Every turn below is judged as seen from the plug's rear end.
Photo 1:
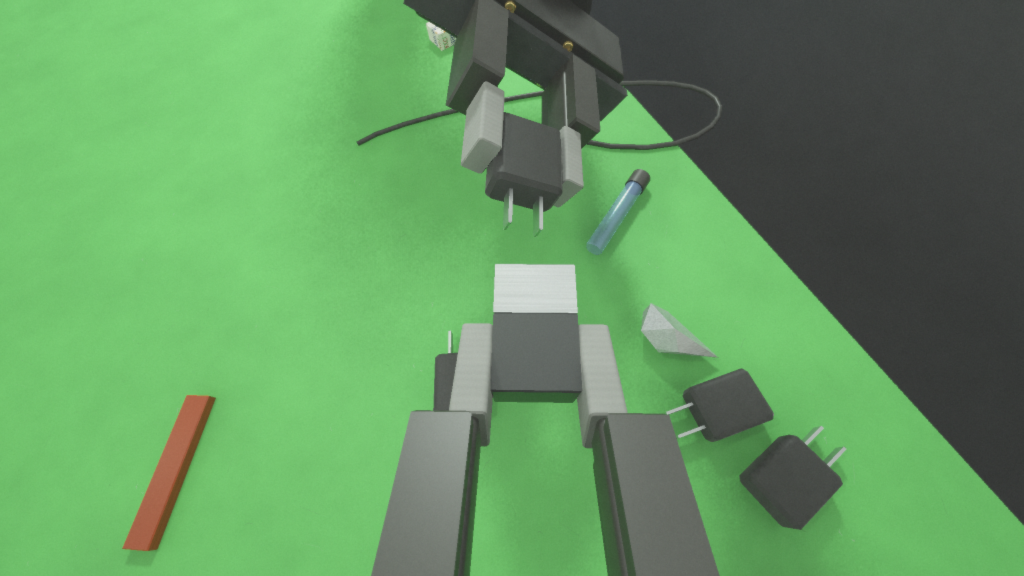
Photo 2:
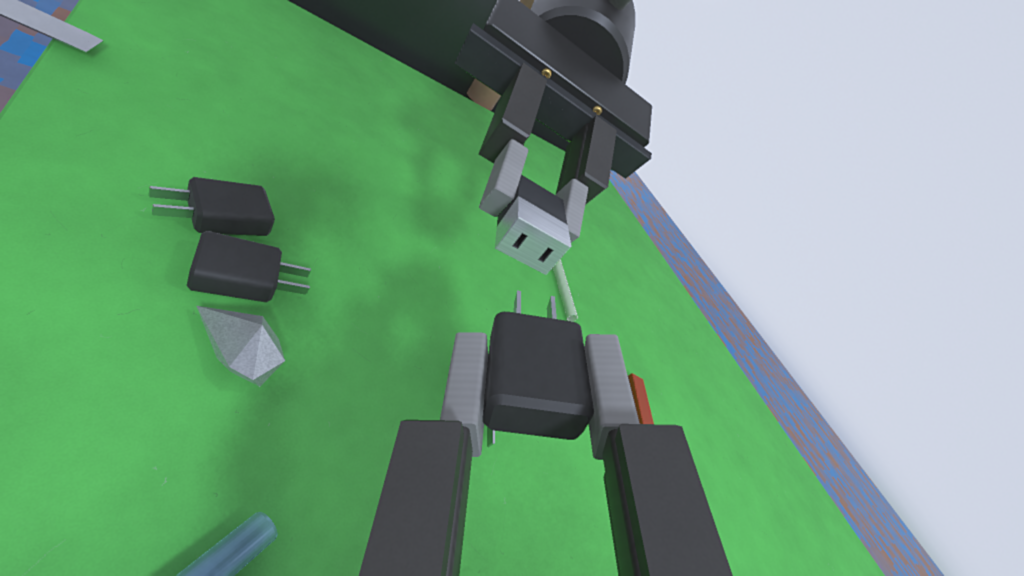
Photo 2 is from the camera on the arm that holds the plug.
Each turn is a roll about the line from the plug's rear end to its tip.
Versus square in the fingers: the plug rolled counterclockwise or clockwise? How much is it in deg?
Clockwise, 11°
